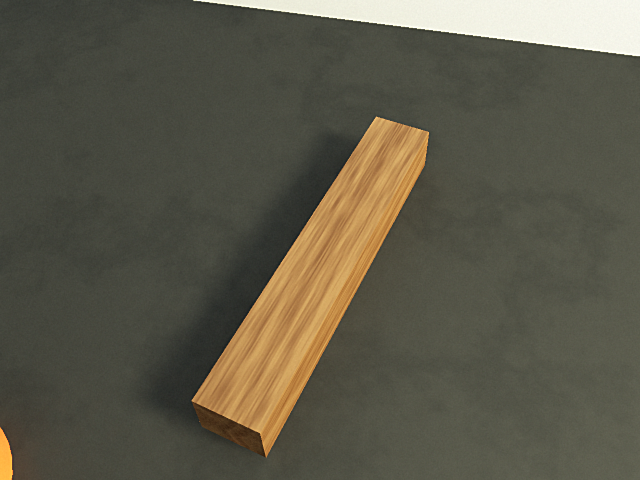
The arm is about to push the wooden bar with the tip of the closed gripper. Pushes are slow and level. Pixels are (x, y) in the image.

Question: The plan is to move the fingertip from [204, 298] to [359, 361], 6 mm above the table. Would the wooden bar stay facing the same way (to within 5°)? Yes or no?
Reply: No
